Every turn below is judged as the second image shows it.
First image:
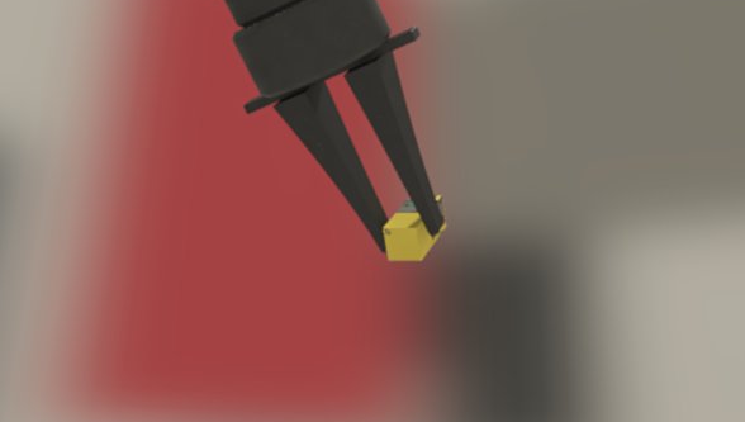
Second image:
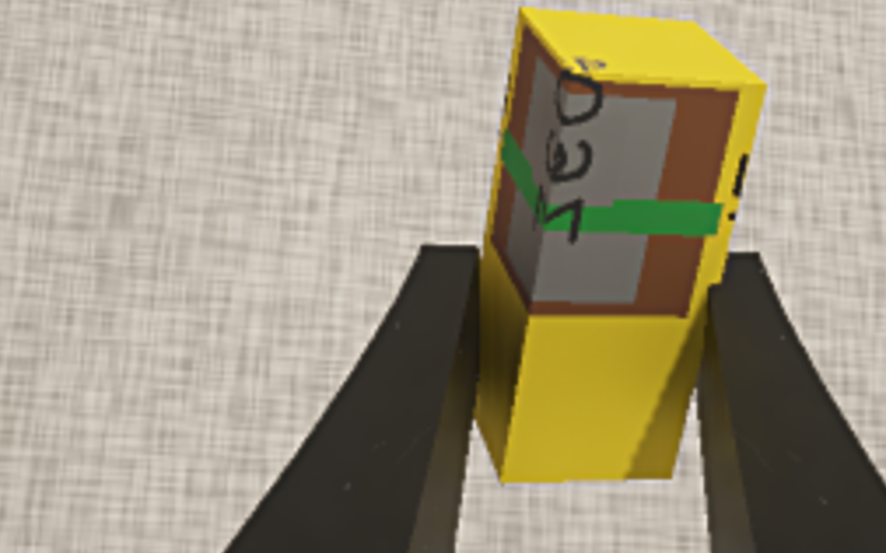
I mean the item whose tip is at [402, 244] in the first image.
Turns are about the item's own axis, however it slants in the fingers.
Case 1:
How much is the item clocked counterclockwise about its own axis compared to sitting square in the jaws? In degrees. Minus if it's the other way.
18
